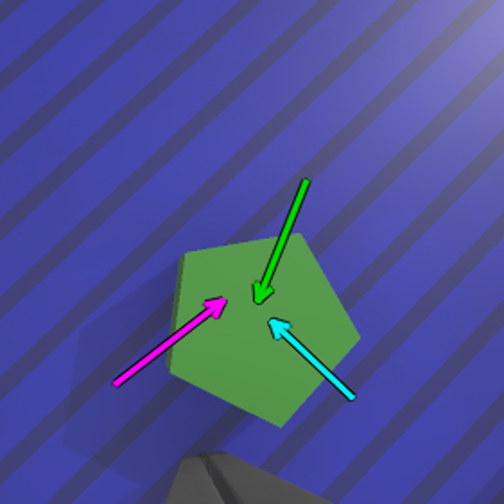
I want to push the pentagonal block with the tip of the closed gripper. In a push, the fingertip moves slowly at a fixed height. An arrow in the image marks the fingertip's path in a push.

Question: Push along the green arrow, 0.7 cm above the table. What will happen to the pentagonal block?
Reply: It slides along with almost no turn.
